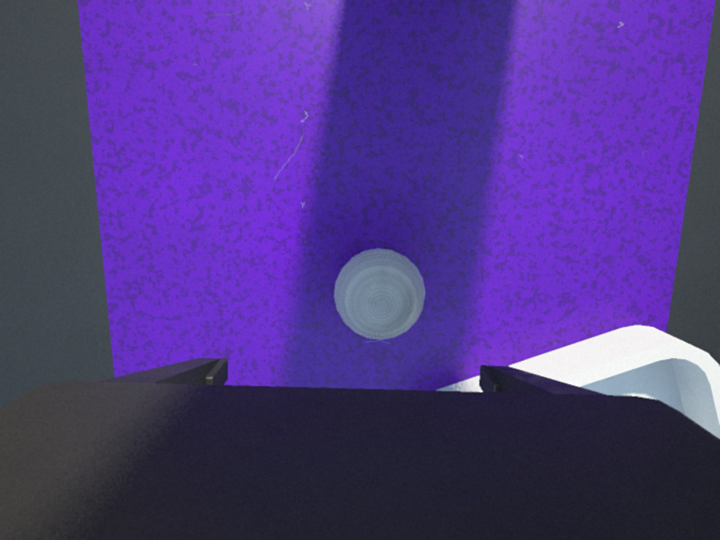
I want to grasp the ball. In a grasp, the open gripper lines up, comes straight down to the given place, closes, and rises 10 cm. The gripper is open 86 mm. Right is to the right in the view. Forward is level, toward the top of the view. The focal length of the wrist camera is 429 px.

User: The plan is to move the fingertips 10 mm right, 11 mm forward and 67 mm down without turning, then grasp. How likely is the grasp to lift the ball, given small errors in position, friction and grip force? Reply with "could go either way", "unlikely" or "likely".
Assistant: could go either way

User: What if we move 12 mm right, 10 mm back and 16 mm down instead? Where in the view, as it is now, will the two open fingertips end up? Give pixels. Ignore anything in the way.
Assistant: [274, 377] and [499, 383]

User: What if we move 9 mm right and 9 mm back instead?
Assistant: [256, 393] and [504, 400]

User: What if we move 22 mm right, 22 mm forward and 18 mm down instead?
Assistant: [298, 293] and [528, 299]

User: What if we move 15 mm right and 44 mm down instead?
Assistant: [292, 328] and [486, 333]

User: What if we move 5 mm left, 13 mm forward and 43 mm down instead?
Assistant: [243, 300] and [441, 305]

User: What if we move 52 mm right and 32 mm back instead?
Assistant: [379, 451] and [620, 457]

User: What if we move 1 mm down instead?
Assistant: [229, 366] and [478, 373]
